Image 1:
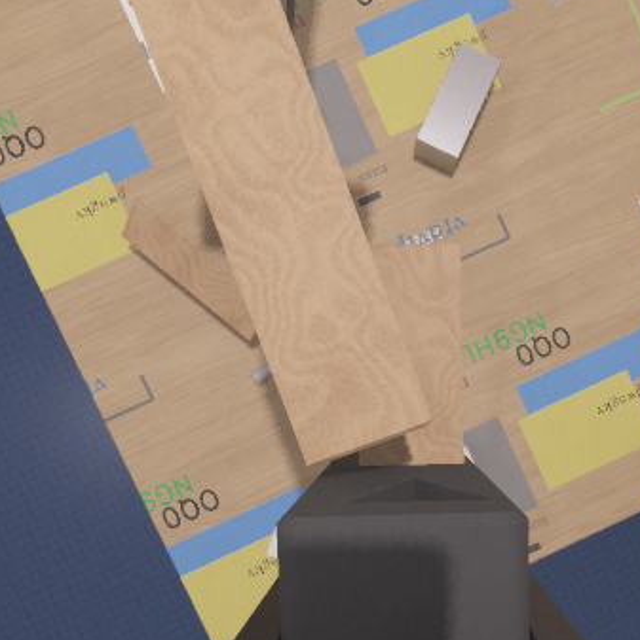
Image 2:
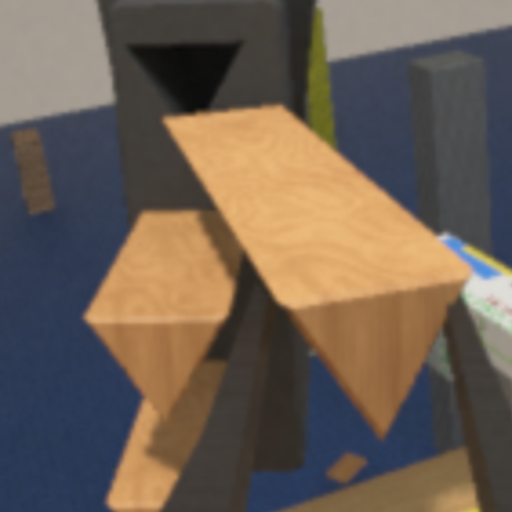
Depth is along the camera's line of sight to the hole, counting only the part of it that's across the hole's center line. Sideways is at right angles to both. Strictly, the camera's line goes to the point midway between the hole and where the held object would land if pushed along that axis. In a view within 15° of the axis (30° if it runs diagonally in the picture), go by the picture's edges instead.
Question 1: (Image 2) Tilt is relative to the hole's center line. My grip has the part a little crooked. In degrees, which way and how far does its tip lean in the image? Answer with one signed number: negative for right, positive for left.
16°
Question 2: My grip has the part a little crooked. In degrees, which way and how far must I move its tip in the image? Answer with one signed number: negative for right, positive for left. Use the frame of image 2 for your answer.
-16°
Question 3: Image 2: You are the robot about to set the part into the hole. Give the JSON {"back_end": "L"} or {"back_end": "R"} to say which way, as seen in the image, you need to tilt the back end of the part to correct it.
{"back_end": "L"}
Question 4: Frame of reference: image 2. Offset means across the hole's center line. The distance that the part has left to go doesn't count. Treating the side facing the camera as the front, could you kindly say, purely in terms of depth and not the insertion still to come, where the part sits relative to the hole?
Behind it
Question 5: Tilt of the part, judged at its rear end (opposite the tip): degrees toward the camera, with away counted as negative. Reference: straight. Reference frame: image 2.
10°
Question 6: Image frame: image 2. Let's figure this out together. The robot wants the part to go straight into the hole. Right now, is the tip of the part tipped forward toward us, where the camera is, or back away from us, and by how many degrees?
Back away from us, 10 degrees.
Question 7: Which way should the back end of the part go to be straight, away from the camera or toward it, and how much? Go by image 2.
Away from the camera, 10 degrees.
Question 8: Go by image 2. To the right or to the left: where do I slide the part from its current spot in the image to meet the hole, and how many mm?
To the left, 20.2 mm
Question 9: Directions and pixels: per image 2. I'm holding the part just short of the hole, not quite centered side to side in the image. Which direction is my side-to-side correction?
Leftward.
